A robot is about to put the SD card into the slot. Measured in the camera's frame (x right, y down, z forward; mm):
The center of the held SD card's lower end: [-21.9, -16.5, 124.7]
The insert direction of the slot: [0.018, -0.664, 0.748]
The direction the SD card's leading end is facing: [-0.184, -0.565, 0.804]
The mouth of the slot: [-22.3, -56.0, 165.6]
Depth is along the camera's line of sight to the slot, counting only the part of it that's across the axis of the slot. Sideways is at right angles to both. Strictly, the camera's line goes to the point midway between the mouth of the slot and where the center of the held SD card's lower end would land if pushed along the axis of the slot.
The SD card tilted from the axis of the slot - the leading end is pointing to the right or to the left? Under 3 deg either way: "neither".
Left
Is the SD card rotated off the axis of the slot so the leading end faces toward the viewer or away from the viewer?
Away
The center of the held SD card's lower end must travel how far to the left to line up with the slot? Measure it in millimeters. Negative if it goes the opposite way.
+2.1
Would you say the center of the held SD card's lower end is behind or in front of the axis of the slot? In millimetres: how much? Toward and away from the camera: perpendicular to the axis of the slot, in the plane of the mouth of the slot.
1.8 mm behind
